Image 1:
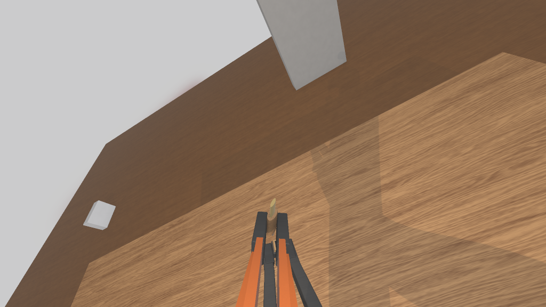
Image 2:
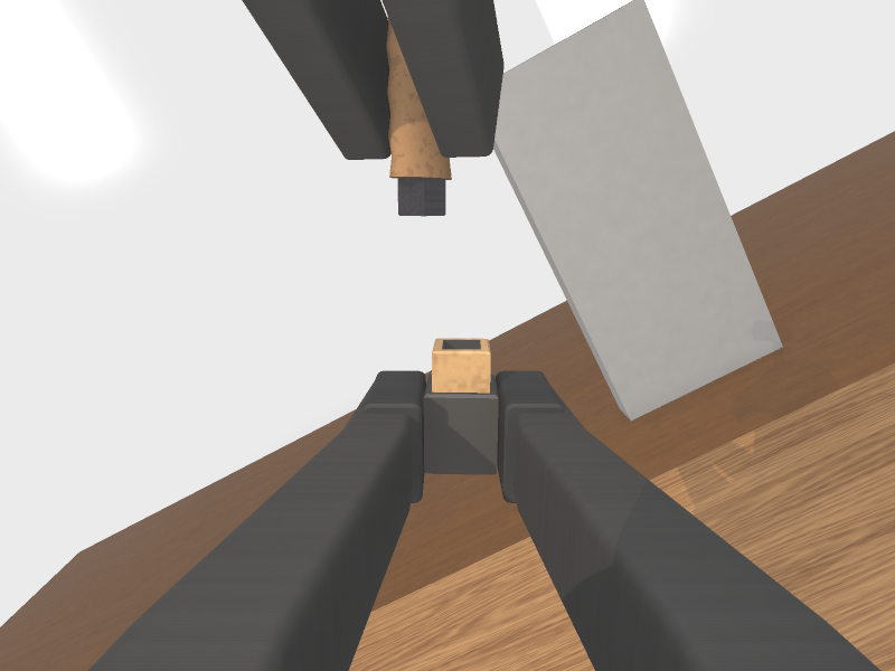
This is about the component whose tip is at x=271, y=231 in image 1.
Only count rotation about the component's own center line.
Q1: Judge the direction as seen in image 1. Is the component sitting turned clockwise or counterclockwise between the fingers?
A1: Clockwise

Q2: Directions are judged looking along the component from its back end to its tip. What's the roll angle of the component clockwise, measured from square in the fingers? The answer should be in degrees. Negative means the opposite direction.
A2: 22

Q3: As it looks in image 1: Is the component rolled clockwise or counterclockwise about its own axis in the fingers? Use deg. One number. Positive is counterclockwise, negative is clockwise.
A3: -22

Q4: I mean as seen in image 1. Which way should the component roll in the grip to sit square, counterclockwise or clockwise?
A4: Counterclockwise

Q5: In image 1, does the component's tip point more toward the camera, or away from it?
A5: Away
